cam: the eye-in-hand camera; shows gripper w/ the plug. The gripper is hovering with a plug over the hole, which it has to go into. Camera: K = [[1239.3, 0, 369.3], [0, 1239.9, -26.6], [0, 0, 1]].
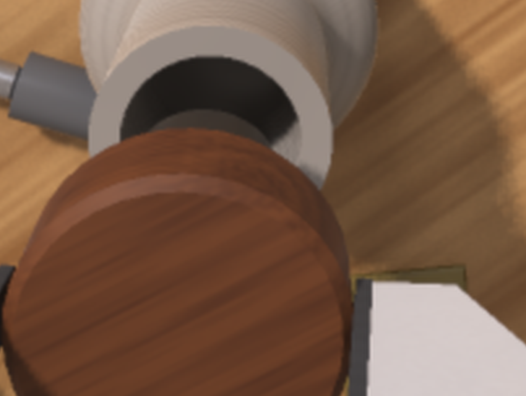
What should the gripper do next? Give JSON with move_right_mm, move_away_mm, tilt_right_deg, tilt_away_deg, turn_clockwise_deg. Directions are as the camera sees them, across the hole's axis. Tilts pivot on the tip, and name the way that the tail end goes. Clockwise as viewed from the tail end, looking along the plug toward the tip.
{"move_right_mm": 0.0, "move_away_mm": 0.0, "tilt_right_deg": 0, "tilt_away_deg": 0, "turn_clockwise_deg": 0}
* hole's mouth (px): (211, 142)
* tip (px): (204, 182)
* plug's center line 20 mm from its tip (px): (189, 278)
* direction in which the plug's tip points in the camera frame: [-0.07, -0.24, 0.97]
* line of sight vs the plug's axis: 24°
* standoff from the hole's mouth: 11 mm
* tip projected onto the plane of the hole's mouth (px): (211, 142)
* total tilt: 0°
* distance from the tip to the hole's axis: 0 mm
